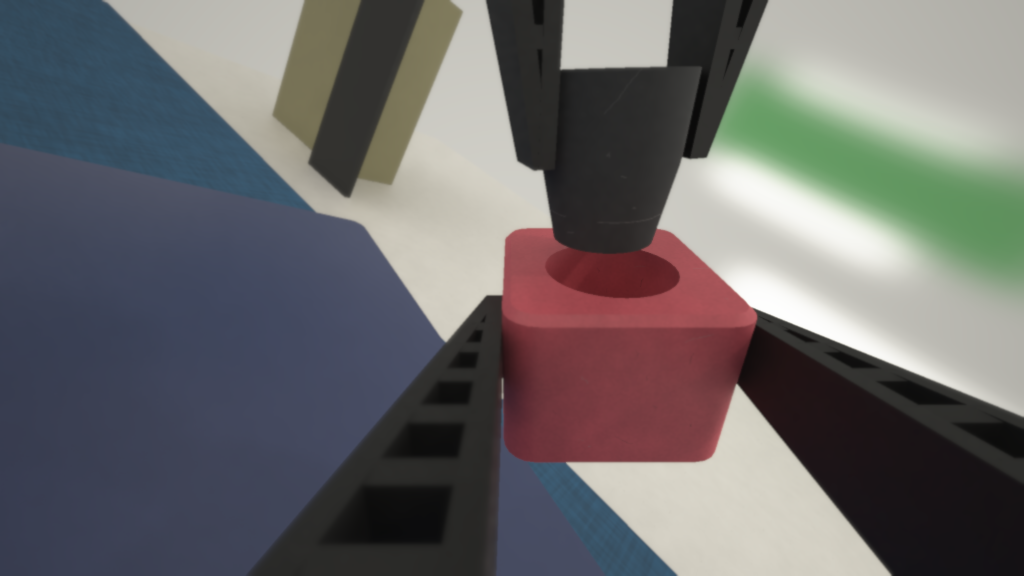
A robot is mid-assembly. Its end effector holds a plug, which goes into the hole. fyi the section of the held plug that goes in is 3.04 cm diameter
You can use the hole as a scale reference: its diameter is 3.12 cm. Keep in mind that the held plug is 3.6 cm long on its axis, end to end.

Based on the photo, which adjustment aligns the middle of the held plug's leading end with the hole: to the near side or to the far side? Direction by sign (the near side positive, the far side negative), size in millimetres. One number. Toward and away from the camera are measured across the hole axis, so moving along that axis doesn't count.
+5.2
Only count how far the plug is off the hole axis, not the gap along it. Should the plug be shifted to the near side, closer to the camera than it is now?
Yes
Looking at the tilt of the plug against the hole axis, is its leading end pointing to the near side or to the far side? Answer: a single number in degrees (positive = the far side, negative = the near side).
+1
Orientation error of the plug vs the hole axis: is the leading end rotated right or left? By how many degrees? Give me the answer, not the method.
right, 1°
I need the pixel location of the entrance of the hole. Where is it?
(610, 267)
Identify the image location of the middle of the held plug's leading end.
(601, 235)
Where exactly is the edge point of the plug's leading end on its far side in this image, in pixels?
(604, 221)
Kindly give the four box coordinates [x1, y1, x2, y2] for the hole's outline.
[545, 244, 679, 297]
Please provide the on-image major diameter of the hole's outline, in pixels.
135 px
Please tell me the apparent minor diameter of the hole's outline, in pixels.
52 px
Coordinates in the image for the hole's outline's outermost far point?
(612, 245)
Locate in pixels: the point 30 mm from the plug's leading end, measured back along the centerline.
(613, 101)
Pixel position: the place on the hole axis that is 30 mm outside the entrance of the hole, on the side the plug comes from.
(626, 134)
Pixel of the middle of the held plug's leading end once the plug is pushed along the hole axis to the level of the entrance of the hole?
(599, 258)
